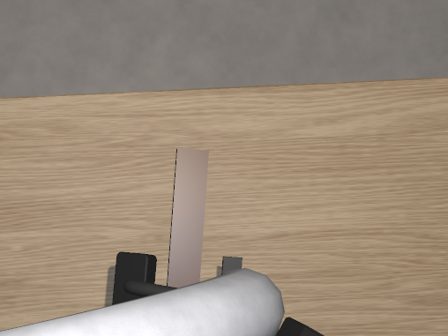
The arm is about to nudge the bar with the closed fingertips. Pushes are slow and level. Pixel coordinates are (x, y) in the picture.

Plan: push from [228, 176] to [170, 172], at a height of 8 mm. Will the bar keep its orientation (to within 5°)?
No
